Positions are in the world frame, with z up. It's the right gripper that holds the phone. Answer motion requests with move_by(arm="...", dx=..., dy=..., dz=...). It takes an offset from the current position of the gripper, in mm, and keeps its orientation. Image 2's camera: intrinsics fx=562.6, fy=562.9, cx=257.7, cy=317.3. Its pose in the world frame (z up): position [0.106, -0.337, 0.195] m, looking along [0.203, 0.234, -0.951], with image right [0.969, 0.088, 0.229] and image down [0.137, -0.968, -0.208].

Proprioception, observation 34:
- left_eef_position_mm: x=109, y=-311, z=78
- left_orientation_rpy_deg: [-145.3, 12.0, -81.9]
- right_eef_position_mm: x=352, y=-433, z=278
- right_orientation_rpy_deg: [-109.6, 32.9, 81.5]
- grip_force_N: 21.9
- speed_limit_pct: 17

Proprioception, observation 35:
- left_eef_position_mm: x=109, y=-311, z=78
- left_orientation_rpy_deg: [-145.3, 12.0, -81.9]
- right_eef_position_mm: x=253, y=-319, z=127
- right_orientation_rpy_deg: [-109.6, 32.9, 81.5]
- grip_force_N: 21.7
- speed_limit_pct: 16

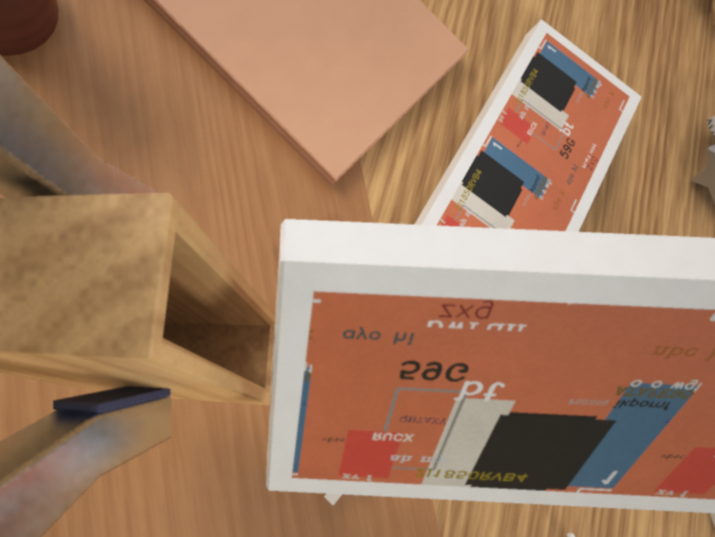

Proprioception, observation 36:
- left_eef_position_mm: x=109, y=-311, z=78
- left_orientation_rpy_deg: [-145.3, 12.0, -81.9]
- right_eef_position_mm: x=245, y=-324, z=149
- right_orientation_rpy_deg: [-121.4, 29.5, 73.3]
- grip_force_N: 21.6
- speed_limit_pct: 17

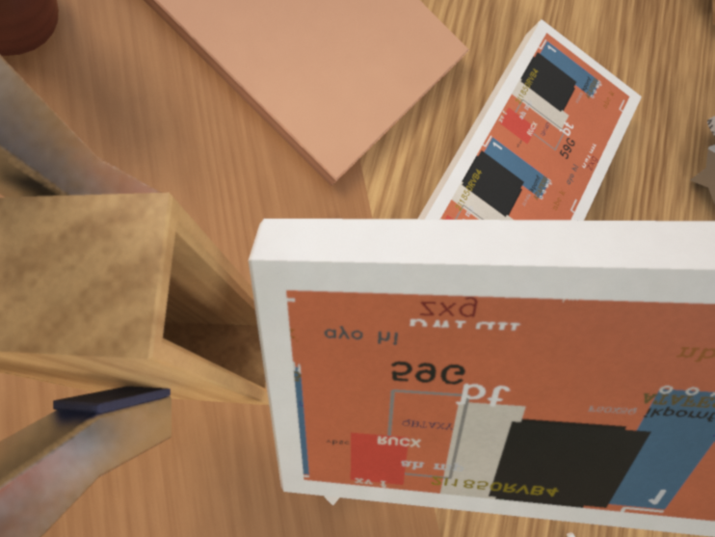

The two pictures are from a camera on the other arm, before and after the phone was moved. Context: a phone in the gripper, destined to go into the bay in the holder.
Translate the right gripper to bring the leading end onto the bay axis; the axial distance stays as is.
move_by(arm="right", dx=2, dy=9, dz=-4)

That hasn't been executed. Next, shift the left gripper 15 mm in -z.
move_by(arm="left", dx=0, dy=0, dz=-15)
